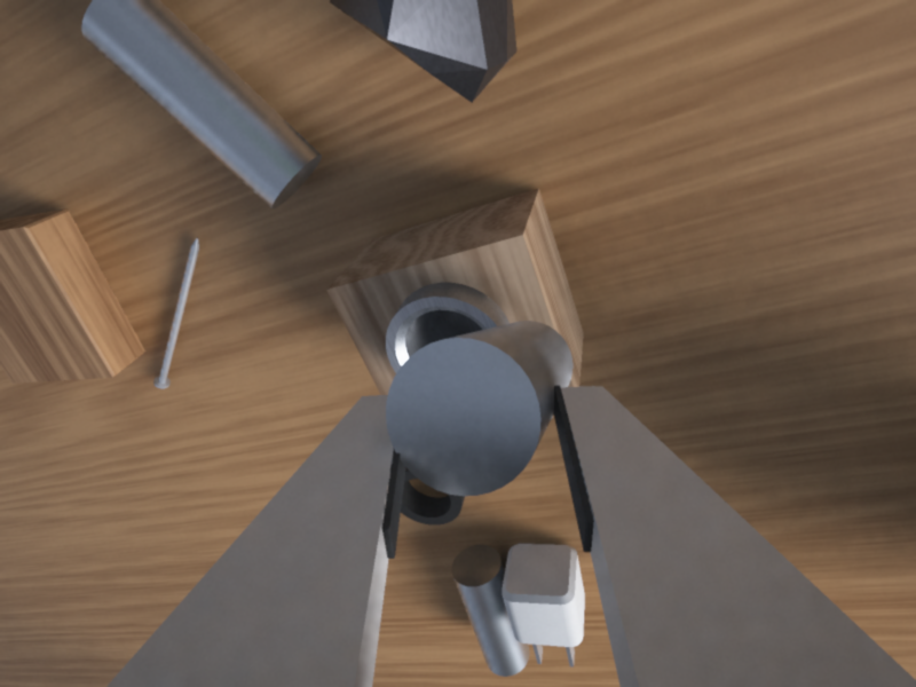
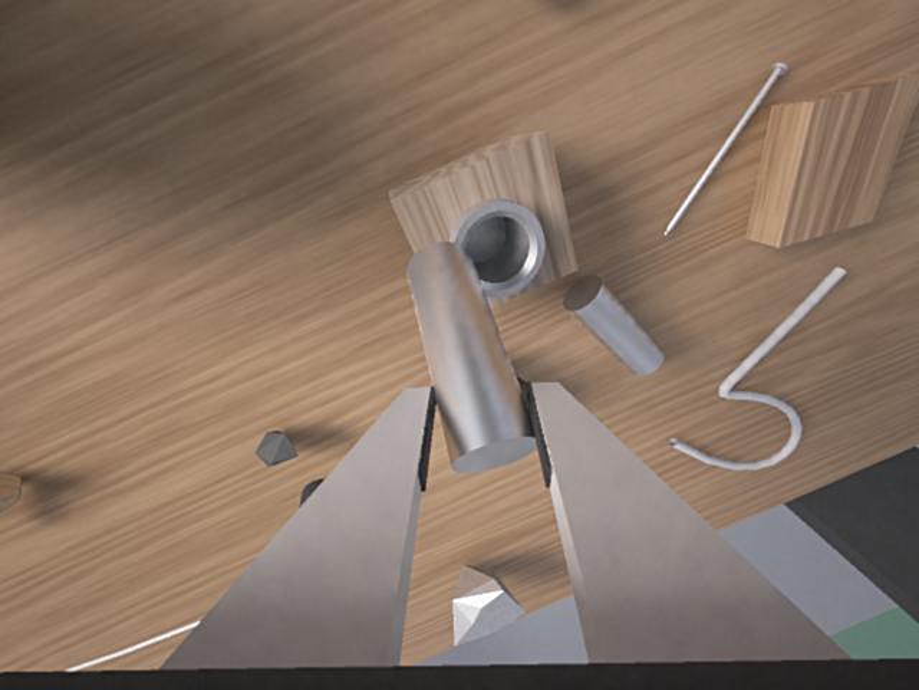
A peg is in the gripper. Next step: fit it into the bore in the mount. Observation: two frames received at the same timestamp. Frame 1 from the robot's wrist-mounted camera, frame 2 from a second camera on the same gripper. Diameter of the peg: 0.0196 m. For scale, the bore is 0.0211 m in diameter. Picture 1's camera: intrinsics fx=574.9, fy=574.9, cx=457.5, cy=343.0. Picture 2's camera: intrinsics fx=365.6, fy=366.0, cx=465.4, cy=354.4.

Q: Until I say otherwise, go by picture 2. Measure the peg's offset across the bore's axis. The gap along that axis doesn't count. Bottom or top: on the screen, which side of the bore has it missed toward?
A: bottom
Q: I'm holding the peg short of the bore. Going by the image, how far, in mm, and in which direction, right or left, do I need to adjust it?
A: 19.5 mm, right
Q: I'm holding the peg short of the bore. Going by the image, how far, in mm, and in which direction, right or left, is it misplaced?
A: 19.5 mm, left
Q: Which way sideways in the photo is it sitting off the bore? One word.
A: left
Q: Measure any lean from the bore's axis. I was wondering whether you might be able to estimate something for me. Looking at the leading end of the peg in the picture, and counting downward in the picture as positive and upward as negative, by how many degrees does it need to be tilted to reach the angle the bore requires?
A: +27°
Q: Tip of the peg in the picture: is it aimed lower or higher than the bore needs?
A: higher
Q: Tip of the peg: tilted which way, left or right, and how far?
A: 4° to the left
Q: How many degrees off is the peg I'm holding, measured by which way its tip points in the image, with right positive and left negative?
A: -4°
